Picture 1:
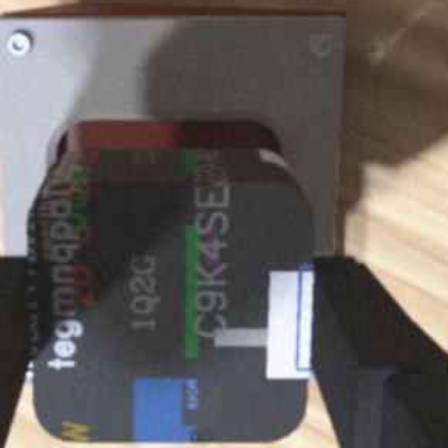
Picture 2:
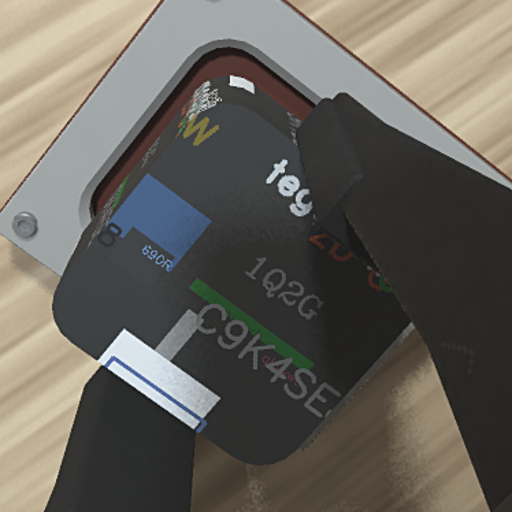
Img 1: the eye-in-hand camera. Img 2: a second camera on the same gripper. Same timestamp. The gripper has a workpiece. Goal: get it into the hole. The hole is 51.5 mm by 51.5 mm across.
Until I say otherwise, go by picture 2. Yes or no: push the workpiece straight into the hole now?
Yes. It's lined up and straight, so slide it straight in.
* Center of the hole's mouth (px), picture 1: [169, 231]
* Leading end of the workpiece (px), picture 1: [169, 268]
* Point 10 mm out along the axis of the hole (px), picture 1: [169, 246]
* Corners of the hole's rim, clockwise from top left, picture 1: [53, 121], [285, 121], [278, 335], [59, 335]
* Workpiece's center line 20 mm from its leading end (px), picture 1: [170, 309]
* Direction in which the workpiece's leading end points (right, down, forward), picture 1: [0.00, -0.23, 0.97]
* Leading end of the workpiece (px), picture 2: [243, 241]
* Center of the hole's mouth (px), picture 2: [241, 200]
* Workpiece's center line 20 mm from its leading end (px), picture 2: [244, 284]
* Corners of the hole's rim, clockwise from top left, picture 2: [220, 31], [412, 181], [260, 356], [71, 219]
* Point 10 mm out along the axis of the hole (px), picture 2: [241, 216]
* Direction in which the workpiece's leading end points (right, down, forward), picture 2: [0.00, -0.22, 0.98]
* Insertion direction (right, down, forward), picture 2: [0.00, -0.22, 0.98]
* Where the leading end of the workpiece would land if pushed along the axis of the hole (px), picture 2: [242, 200]
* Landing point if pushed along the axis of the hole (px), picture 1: [168, 230]
